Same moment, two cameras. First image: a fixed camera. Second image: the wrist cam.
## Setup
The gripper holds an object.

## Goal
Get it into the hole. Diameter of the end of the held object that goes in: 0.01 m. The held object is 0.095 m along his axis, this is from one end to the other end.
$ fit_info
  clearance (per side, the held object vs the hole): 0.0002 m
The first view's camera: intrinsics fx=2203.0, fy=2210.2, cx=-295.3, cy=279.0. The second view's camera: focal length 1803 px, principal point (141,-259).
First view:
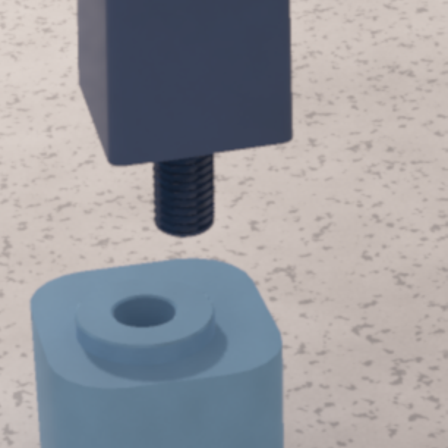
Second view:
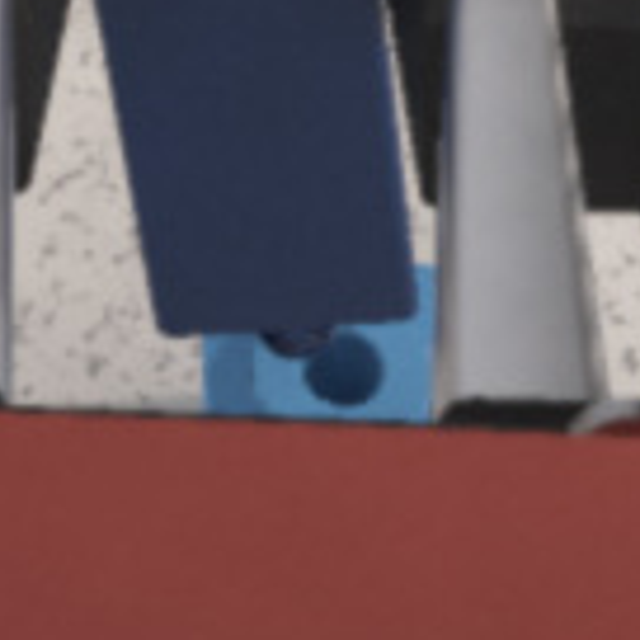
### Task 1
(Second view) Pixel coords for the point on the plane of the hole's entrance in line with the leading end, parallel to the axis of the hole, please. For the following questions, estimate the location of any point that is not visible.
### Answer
(290,410)
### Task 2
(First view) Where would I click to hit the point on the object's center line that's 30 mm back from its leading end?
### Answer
(181,60)
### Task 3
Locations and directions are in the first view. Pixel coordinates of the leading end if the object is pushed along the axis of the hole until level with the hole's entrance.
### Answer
(187,326)
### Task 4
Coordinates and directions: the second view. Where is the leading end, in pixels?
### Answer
(296,324)
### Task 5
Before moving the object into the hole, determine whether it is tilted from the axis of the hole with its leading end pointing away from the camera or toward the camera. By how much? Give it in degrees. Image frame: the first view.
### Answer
Away, 7 degrees
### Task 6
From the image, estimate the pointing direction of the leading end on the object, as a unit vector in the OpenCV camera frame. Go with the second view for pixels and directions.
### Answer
[0.14, 0.76, 0.63]
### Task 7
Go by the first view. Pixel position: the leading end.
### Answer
(184,221)
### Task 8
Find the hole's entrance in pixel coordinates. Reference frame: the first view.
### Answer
(144,310)
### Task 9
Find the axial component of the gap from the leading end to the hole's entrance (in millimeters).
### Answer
19.5 mm
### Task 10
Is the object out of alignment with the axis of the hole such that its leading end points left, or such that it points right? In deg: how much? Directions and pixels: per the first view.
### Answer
Left, 1 degree
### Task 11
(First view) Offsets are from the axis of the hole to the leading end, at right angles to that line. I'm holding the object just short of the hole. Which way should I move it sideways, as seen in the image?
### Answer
Left.
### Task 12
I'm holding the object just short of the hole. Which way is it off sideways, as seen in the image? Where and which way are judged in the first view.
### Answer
Right.
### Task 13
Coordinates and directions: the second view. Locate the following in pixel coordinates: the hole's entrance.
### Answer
(342,367)
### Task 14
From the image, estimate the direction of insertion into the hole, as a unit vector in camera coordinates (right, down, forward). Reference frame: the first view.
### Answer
[0.13, 0.88, 0.46]
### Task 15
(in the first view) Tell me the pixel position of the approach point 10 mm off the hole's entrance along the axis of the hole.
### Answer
(141,258)
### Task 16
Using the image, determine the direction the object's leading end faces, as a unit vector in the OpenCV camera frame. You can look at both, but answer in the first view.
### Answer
[0.14, 0.81, 0.57]
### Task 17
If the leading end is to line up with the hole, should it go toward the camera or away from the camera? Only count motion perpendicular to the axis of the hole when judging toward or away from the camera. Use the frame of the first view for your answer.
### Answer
Away
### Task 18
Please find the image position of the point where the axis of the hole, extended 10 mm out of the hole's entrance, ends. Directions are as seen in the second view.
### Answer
(346,324)
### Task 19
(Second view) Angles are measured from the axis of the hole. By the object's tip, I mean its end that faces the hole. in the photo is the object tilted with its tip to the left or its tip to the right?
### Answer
right
